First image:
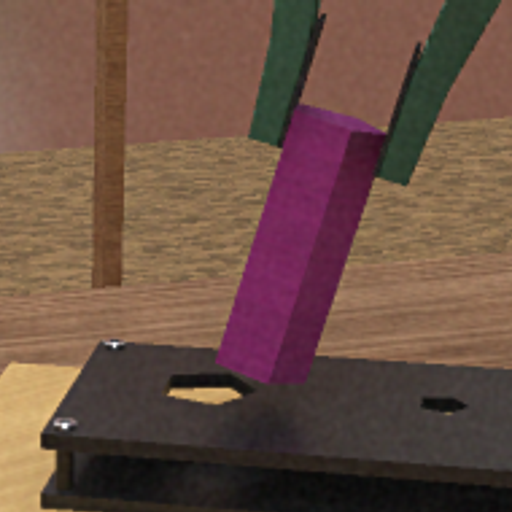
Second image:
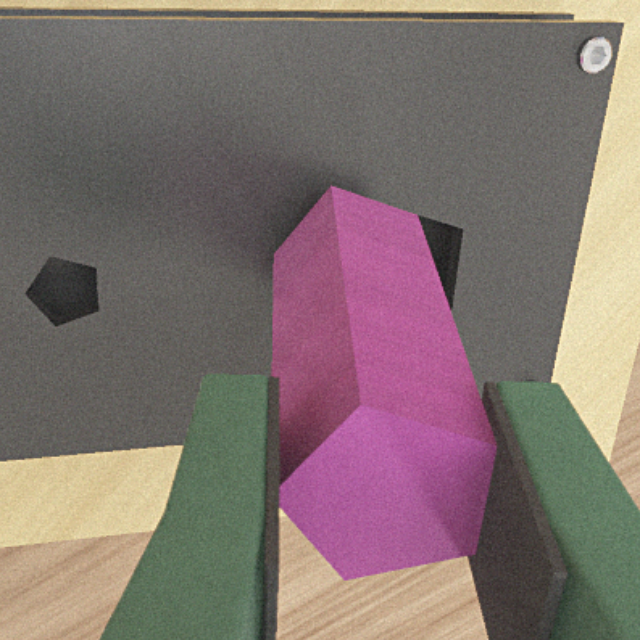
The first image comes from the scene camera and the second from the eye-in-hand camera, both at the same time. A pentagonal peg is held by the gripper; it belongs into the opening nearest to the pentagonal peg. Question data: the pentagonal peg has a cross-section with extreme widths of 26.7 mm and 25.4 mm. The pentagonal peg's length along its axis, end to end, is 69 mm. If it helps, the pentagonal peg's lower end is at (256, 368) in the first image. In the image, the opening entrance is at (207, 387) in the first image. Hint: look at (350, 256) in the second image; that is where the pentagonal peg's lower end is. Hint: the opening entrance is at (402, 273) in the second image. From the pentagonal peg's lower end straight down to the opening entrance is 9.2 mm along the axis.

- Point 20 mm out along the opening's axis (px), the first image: (210, 318)
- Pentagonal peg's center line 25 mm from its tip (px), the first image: (285, 281)
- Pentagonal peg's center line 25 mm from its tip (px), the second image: (360, 321)
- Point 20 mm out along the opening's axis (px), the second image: (443, 311)
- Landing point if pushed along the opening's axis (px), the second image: (335, 240)
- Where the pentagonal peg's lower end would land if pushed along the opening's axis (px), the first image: (255, 399)
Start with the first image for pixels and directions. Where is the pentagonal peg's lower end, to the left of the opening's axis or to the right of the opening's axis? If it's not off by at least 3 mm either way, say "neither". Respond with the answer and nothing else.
Right
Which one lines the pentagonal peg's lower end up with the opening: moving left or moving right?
Left
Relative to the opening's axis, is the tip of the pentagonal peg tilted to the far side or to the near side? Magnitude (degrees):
4° to the near side
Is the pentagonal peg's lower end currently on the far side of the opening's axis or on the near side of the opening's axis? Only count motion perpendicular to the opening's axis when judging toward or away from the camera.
Near side
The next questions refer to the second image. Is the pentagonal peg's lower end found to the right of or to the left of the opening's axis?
Left
